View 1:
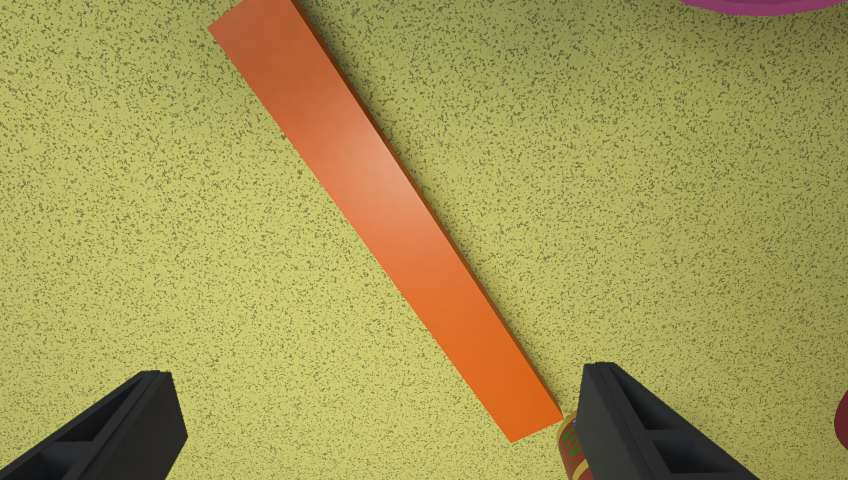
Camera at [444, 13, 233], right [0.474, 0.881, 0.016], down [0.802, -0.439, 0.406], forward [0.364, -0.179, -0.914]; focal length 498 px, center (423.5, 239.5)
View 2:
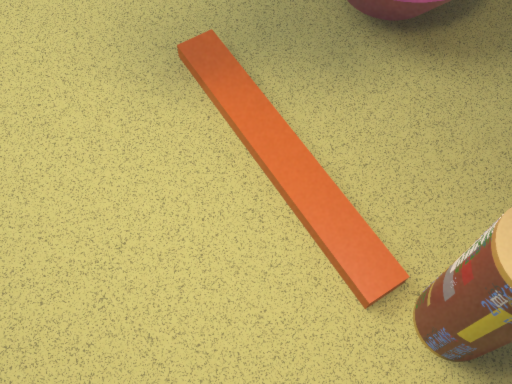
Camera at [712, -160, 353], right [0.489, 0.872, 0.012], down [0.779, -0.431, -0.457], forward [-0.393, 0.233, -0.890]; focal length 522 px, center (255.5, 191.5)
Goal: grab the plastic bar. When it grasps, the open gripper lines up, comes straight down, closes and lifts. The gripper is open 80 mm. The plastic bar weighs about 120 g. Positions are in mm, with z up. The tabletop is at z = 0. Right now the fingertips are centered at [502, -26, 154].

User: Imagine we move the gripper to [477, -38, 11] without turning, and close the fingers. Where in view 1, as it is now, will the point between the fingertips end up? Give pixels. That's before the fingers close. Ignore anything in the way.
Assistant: [349, 148]

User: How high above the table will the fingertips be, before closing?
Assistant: 11 mm

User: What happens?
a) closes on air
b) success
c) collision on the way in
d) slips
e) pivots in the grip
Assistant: e

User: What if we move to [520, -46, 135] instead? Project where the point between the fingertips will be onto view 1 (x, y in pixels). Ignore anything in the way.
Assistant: [355, 424]

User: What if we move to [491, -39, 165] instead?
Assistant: [284, 427]
